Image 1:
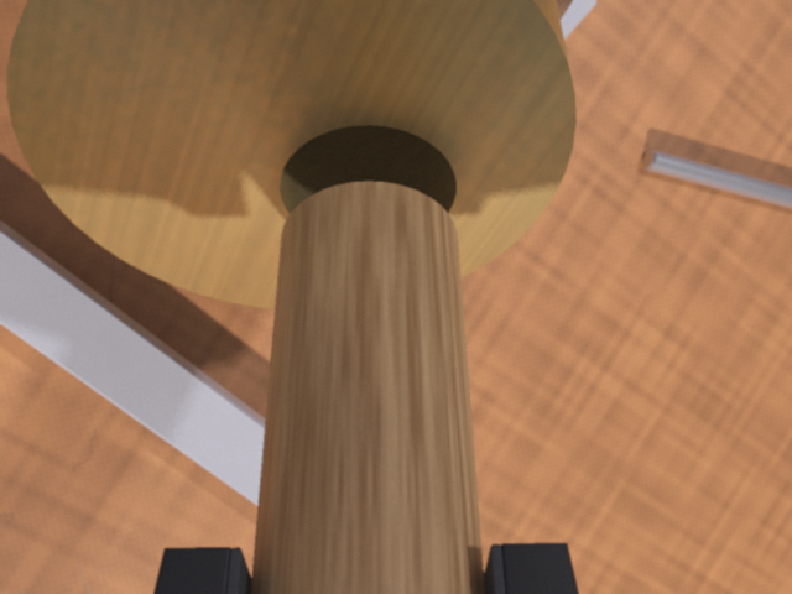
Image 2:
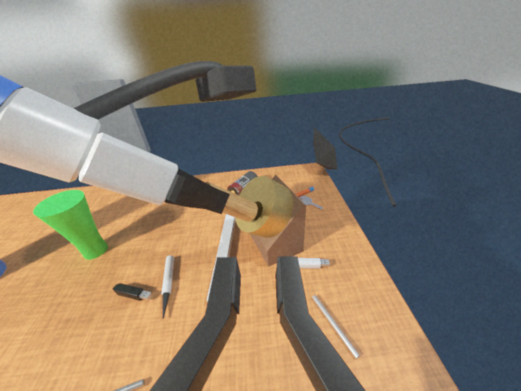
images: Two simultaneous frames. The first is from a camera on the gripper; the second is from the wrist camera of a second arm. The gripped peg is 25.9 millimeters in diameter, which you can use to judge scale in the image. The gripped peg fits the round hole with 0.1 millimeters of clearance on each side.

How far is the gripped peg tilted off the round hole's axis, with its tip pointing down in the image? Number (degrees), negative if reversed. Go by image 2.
2
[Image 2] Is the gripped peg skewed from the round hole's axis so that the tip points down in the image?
yes
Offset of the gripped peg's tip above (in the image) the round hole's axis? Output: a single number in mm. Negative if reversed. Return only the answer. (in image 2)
-4
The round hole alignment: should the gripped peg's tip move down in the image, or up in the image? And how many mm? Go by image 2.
up, 4 mm
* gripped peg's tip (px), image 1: (369, 244)
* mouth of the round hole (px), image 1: (368, 191)
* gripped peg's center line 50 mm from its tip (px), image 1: (368, 580)
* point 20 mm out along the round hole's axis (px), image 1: (368, 300)
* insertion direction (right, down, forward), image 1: [-0.02, -0.80, 0.60]
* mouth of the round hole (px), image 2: (255, 211)
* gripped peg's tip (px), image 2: (250, 212)
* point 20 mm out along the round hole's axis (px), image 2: (243, 206)
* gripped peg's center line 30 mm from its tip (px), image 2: (231, 204)
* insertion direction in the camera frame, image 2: [0.70, 0.33, 0.63]
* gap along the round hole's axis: 7 mm
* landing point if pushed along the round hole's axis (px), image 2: (254, 213)
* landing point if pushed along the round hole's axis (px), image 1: (369, 207)
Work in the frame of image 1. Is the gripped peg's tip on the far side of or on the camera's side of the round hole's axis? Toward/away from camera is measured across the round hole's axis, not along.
far side
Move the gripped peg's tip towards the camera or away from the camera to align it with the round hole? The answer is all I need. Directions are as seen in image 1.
towards
